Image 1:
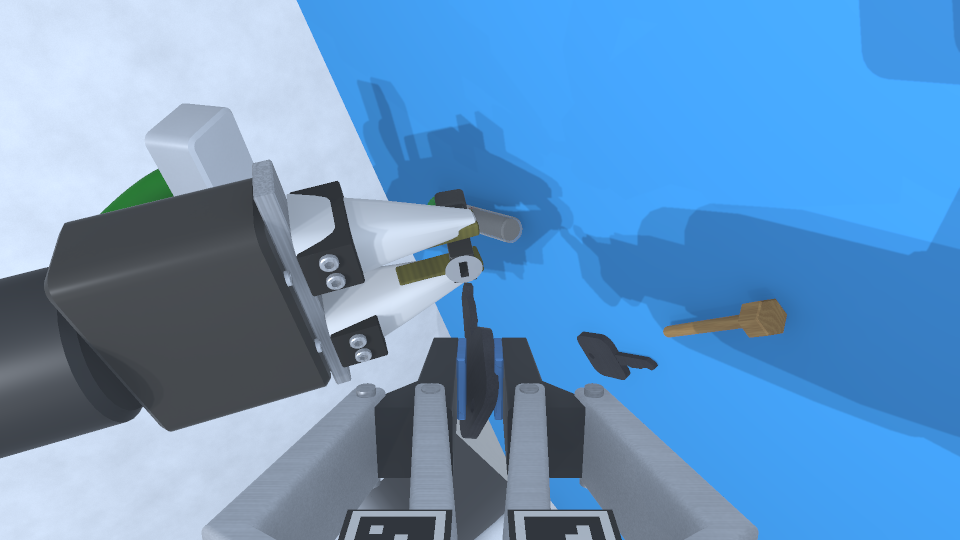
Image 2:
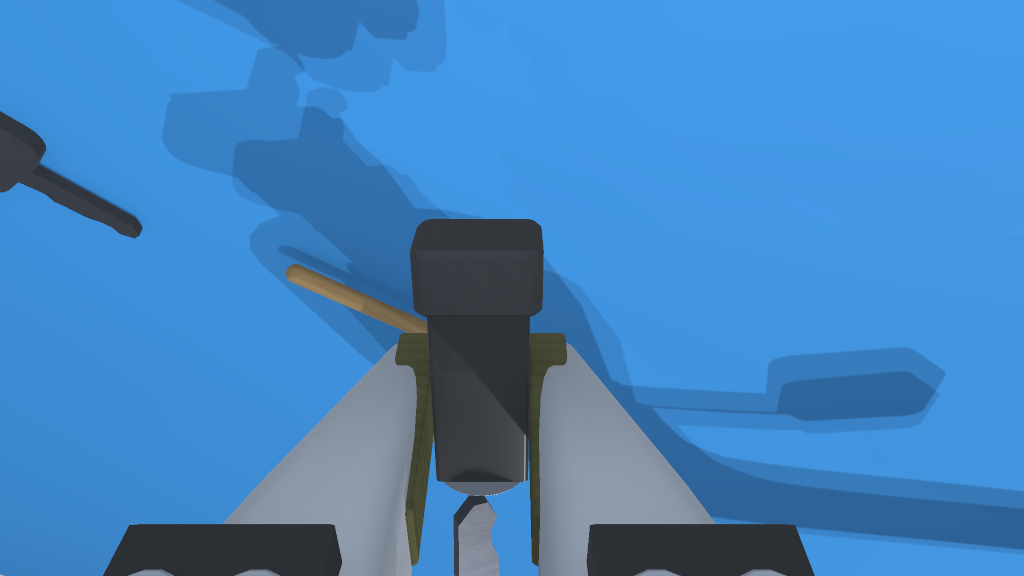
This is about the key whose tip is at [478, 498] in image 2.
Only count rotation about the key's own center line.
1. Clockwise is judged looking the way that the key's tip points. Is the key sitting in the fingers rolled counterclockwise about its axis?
No
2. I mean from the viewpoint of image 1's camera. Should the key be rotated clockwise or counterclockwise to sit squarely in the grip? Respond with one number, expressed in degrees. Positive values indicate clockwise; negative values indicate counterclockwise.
-17
